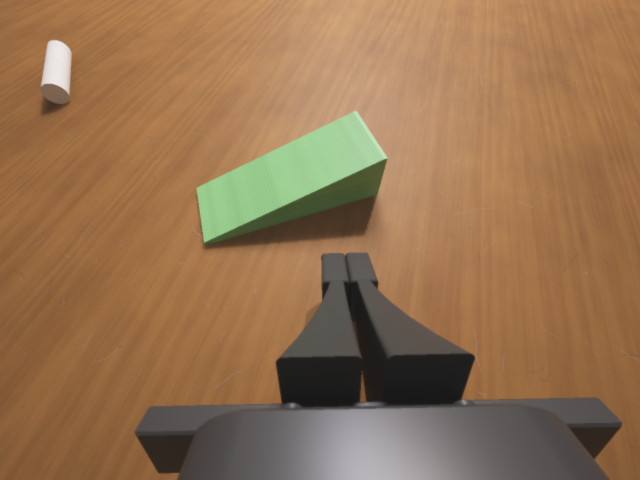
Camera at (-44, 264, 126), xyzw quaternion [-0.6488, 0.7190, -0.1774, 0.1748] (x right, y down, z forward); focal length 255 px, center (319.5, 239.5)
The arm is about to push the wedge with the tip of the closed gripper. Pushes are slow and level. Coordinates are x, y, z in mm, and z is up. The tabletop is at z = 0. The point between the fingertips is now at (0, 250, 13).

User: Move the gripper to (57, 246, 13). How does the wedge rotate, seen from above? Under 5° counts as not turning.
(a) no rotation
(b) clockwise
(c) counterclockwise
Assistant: c

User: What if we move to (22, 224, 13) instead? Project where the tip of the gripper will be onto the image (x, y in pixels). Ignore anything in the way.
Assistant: (388, 226)

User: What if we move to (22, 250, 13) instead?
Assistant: (338, 231)
